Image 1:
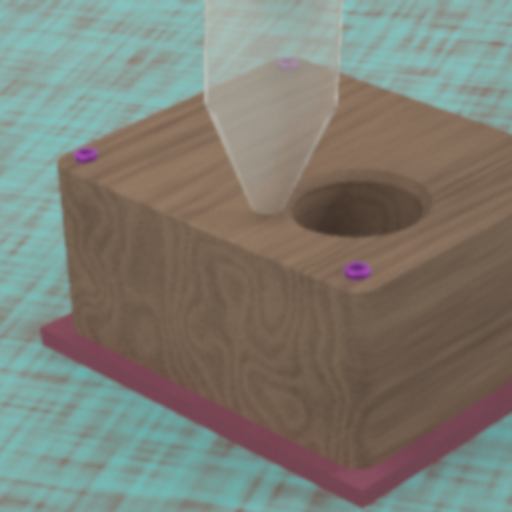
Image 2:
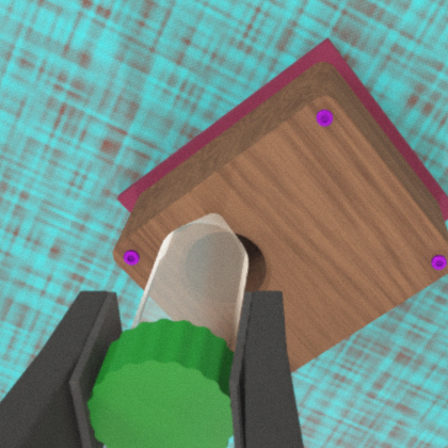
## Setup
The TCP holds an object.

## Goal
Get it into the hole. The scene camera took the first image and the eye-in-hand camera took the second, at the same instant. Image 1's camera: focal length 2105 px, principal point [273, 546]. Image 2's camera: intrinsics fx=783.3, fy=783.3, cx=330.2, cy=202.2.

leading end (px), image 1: [267, 206]
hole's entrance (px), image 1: [357, 202]
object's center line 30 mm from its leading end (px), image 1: [272, 52]
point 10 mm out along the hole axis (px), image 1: [356, 152]
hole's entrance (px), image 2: [225, 270]
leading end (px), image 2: [214, 222]
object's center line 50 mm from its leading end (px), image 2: [185, 329]
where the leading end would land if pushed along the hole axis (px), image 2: [214, 219]
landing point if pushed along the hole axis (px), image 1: [267, 216]
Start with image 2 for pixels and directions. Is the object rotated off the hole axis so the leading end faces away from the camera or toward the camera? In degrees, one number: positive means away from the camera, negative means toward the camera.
-4
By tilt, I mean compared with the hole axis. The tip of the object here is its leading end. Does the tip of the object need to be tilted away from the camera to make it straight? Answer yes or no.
yes
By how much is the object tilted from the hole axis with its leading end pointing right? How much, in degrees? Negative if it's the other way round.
1
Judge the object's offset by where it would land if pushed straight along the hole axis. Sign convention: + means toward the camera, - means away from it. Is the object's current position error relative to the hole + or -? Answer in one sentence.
The error is +.
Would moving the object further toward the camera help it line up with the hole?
No
